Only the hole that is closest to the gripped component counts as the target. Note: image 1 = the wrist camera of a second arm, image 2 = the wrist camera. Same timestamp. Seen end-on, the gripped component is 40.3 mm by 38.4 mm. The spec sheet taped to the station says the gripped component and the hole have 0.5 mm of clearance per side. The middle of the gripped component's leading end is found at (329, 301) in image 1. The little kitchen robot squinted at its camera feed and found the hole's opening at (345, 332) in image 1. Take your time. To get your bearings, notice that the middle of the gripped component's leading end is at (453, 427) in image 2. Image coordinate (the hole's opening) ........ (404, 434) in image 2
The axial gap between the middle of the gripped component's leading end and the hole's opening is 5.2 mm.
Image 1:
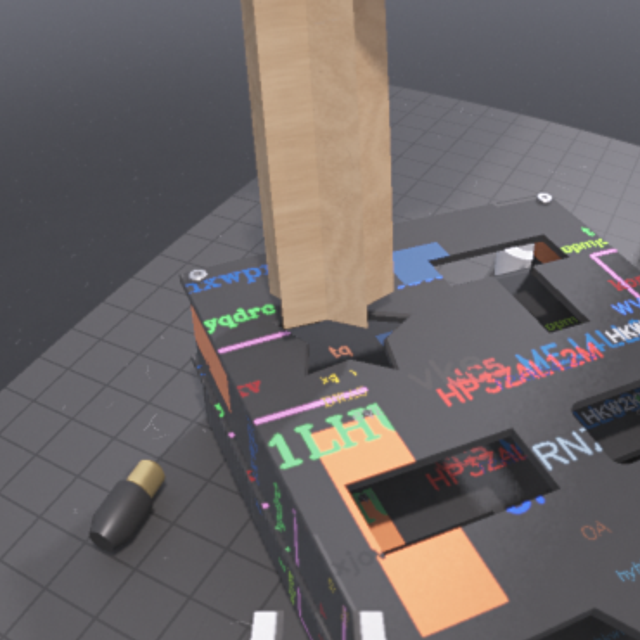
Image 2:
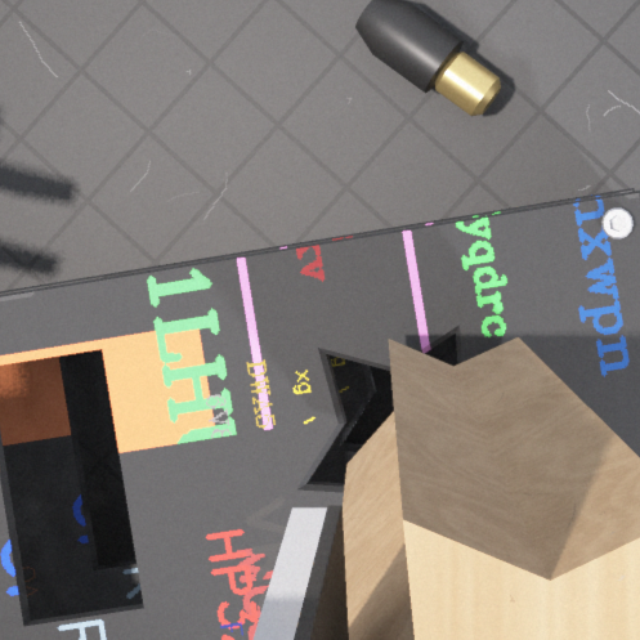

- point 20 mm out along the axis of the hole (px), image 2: (389, 456)
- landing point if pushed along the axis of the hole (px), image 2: (456, 422)

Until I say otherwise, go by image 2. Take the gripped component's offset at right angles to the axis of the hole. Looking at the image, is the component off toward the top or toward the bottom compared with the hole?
It's off toward the top of the image.

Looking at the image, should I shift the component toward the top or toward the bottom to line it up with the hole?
Shift it toward the bottom of the image.

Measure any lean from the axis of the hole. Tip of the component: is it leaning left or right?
Left.

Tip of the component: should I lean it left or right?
Right.
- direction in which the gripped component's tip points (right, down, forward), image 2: [-0.11, 0.02, 0.99]

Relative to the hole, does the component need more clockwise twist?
No.

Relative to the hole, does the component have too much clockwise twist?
Yes.
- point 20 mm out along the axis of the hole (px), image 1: (346, 279)
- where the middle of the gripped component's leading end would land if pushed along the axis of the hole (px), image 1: (329, 314)

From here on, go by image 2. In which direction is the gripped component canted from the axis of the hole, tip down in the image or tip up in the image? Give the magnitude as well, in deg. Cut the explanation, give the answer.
1 degree down
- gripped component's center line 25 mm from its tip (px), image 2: (461, 452)
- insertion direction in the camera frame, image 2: [0.05, 0.00, 1.00]

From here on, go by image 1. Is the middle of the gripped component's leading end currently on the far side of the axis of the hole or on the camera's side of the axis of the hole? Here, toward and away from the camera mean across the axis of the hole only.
far side

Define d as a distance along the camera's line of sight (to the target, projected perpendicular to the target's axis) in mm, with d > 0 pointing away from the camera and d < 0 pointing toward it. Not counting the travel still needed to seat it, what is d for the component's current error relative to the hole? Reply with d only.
9

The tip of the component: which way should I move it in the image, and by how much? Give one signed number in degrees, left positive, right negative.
3°

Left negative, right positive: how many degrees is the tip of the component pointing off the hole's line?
3°
